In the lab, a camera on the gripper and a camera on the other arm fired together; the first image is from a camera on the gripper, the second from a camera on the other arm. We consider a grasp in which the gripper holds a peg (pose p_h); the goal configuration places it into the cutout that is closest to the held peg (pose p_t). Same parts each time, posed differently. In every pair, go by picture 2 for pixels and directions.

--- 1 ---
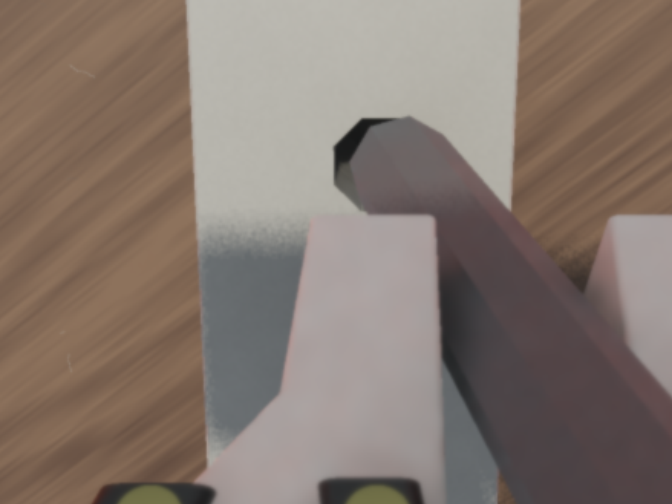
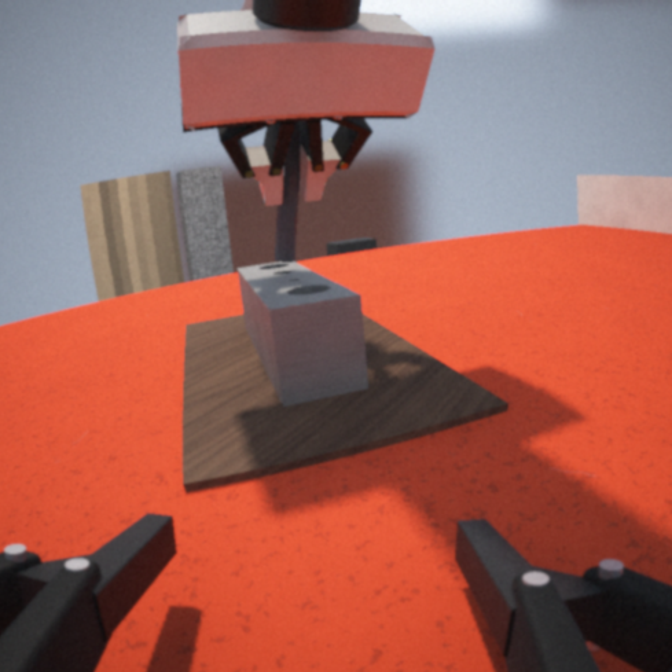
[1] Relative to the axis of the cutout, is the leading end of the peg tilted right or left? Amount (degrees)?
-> 9° left
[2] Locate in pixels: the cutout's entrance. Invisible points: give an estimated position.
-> (282, 272)
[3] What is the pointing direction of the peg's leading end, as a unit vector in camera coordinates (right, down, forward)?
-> [-0.07, 0.95, 0.30]
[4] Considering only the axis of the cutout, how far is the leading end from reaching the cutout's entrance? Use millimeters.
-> 6.7 mm

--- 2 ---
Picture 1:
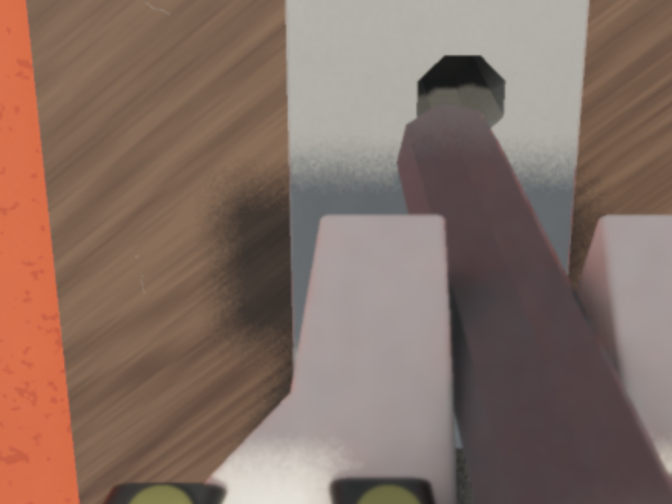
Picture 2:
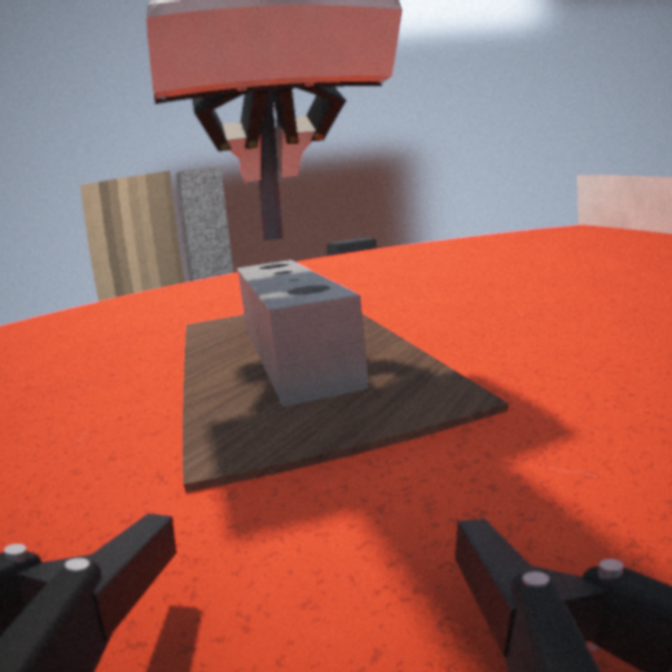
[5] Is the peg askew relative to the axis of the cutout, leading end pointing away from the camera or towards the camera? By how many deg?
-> 1° away
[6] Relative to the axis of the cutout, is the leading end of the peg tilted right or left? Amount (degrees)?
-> 1° left
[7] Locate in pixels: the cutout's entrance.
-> (282, 272)
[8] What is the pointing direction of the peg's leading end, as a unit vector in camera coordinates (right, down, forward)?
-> [0.06, 0.95, 0.32]
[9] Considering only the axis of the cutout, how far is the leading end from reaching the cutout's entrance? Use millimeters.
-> 21.4 mm

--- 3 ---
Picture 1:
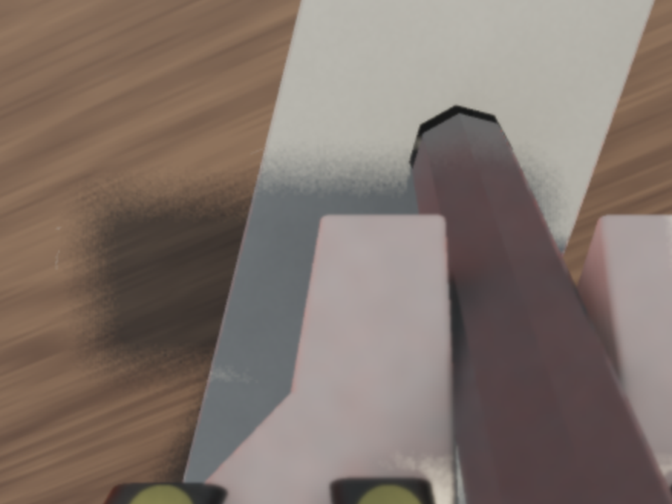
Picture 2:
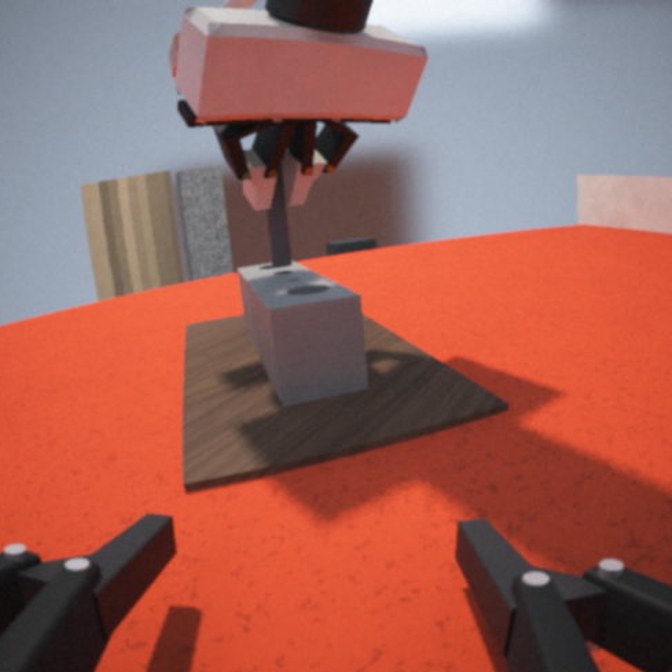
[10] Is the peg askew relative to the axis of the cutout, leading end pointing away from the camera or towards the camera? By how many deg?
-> 0°
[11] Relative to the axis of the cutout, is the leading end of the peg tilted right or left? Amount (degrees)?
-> 0°
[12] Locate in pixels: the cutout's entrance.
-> (282, 272)
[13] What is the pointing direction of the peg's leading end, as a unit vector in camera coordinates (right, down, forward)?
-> [0.09, 0.95, 0.31]
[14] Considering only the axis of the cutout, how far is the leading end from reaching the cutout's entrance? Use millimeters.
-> 4.1 mm
